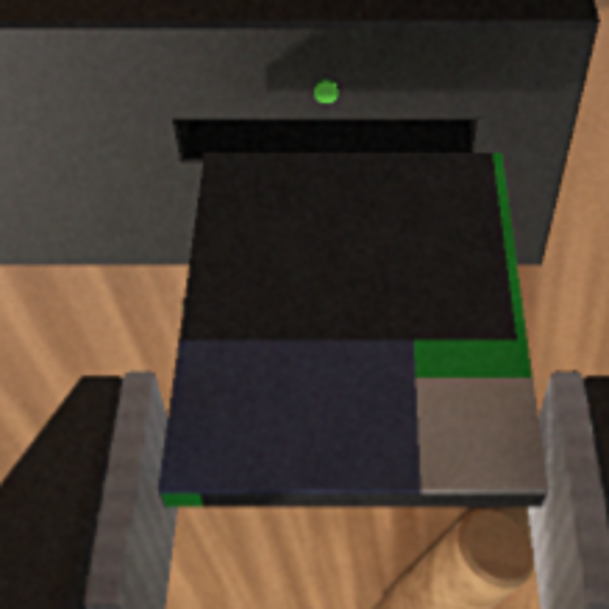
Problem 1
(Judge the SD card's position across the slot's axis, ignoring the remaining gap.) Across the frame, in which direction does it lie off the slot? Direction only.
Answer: right
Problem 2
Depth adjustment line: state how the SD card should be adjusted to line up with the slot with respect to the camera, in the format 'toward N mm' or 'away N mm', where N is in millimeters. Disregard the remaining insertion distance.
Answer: away 3 mm
